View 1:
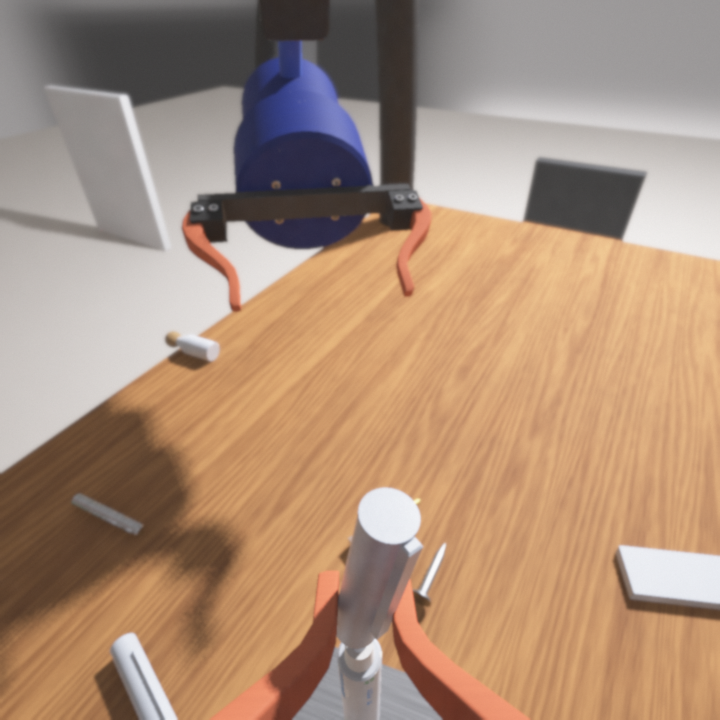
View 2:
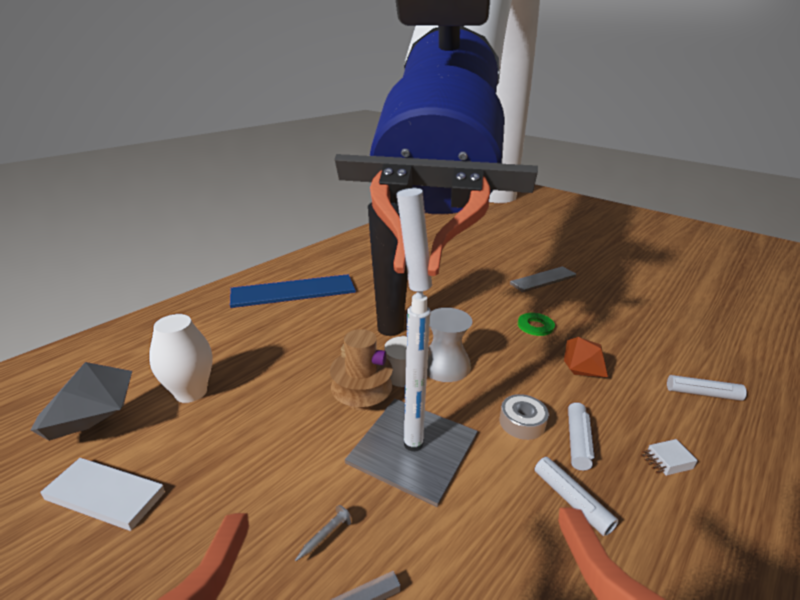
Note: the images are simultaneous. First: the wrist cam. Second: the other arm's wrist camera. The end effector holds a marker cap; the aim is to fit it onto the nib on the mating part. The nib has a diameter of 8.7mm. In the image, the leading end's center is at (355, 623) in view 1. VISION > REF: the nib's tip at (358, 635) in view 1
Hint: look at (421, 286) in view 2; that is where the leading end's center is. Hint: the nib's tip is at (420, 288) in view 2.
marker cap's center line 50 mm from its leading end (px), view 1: (387, 520)
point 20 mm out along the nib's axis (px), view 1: (357, 602)
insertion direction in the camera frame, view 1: [0.01, 0.77, 0.63]
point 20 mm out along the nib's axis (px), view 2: (421, 255)
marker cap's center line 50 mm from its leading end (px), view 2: (410, 196)
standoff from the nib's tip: 3 mm
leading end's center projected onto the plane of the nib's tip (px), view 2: (420, 290)
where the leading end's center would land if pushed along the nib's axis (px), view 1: (356, 627)
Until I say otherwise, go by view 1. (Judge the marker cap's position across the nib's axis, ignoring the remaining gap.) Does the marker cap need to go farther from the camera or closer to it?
Closer to the camera, by 2 mm.
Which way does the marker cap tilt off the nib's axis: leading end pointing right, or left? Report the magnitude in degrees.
left, 8°
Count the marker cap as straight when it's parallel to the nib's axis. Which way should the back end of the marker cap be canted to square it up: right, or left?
It should be canted left.
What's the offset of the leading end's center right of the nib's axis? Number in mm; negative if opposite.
-1
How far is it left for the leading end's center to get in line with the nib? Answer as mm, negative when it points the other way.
-1
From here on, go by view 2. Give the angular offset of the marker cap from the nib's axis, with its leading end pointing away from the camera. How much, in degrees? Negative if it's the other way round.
-1
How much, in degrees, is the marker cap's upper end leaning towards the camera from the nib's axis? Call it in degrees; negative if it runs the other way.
-1
